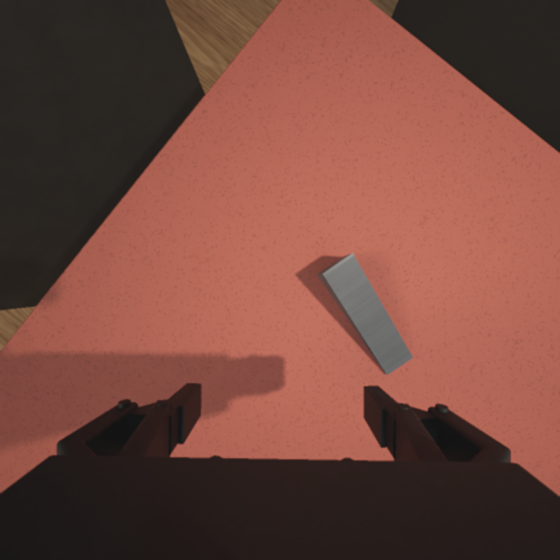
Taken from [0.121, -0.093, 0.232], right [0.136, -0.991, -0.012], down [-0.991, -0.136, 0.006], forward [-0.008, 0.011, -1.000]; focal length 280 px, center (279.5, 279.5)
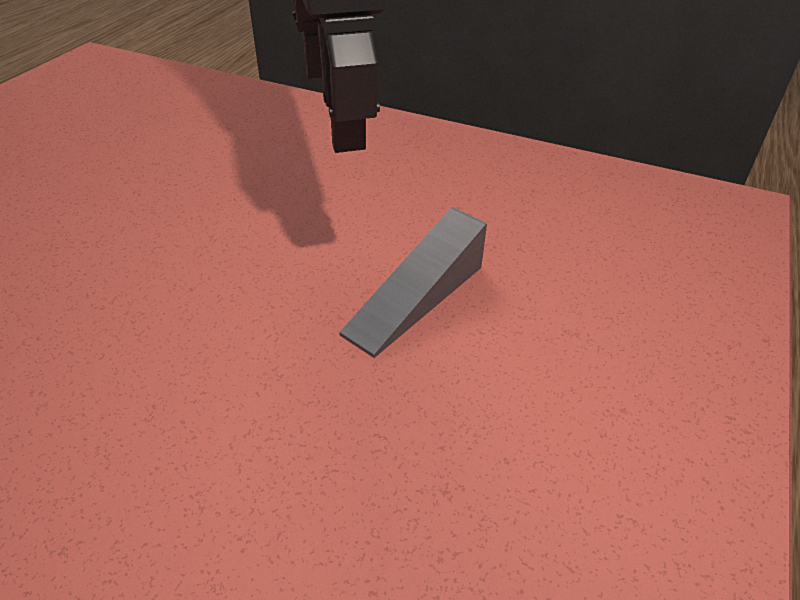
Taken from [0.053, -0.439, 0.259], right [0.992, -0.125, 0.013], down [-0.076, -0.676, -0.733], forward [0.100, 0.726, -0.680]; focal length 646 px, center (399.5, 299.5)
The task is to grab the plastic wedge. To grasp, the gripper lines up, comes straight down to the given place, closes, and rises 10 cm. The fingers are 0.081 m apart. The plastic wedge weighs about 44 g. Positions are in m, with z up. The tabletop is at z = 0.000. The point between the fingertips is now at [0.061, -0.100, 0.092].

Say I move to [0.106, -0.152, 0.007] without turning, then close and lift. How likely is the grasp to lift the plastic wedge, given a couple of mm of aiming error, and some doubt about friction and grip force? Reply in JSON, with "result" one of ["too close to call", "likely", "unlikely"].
{"result": "likely"}

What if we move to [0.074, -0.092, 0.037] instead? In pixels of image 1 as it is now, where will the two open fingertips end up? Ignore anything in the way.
[215, 343] and [331, 345]

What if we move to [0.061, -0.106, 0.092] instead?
[211, 400] and [373, 402]
